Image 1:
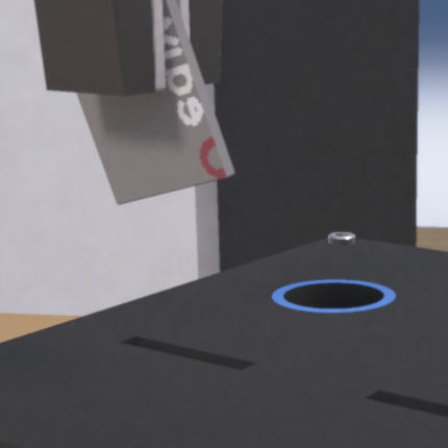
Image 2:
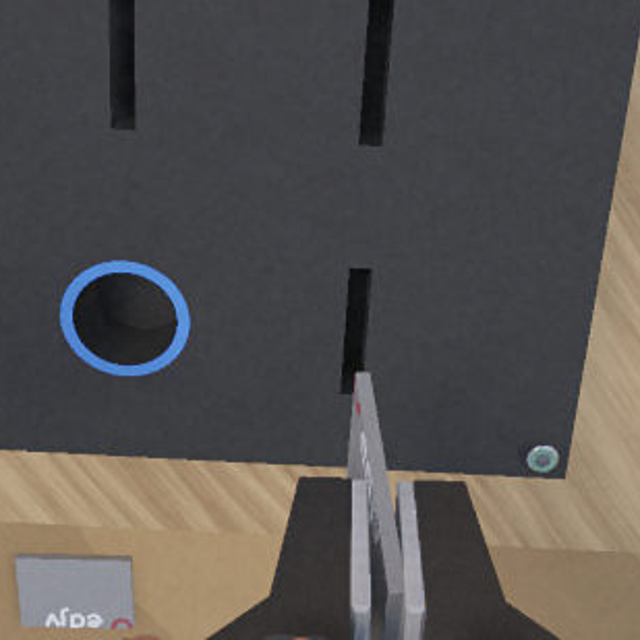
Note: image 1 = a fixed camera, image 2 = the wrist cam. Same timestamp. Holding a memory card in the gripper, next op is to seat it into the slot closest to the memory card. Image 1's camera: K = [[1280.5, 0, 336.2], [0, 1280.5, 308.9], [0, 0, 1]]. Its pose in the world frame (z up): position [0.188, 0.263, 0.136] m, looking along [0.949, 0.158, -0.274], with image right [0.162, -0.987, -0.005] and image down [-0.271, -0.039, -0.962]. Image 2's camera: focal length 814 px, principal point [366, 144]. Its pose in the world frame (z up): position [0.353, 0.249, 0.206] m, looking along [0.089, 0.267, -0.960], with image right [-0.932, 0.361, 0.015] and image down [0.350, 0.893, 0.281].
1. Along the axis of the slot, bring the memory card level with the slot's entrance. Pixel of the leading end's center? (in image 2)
[356, 337]
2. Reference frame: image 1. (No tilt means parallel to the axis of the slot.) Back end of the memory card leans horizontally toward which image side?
Left
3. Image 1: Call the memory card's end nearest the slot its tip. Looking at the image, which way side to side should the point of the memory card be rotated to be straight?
Left
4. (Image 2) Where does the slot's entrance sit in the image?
[355, 333]
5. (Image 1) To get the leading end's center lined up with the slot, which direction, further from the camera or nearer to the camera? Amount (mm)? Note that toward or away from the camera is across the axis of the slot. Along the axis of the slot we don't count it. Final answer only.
Nearer, 0.4 mm
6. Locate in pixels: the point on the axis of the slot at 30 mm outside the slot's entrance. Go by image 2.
[356, 434]
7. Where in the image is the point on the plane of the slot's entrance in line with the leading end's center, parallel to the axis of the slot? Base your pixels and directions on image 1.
[181, 351]
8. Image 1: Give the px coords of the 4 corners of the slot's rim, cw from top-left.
[118, 342], [135, 336], [257, 363], [240, 370]
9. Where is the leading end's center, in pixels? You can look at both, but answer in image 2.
[357, 426]
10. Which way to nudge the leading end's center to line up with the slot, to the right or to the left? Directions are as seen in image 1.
Right
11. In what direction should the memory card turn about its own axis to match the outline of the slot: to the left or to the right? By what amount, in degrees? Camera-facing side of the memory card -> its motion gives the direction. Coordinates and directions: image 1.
Left, 1°
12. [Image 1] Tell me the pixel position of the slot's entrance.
[186, 352]
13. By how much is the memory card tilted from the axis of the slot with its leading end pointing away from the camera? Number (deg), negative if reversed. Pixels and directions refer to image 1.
-5
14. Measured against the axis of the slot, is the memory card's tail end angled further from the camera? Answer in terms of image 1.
Yes
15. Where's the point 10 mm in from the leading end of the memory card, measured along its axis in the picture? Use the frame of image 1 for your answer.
[152, 129]
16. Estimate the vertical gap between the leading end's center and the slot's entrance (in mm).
26.6 mm
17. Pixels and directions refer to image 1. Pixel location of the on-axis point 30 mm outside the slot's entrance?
[178, 169]
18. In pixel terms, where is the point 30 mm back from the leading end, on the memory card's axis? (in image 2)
[386, 629]
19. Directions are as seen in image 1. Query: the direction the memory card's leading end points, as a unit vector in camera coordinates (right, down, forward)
[0.31, 0.93, 0.22]
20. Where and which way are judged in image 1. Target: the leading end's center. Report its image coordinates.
[174, 190]
